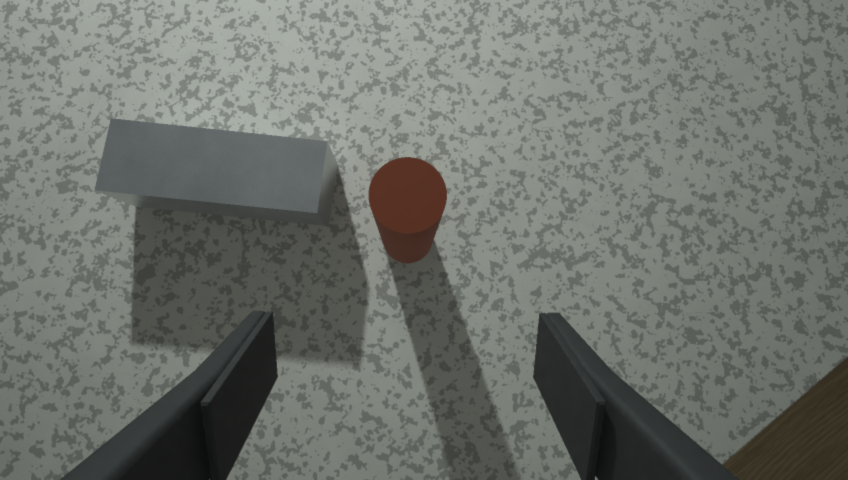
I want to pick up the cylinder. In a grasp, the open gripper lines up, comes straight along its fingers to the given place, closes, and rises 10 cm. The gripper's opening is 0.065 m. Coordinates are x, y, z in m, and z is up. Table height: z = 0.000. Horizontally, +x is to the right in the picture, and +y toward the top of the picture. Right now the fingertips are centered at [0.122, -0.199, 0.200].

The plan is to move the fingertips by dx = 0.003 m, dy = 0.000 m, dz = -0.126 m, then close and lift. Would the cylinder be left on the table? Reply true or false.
true

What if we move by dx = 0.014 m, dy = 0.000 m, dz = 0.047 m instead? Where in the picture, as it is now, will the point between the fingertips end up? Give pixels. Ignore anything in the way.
[504, 366]

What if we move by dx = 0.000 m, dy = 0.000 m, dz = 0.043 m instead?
[406, 363]

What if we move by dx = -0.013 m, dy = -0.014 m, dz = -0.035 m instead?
[366, 382]

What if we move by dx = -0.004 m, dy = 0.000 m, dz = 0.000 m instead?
[392, 345]
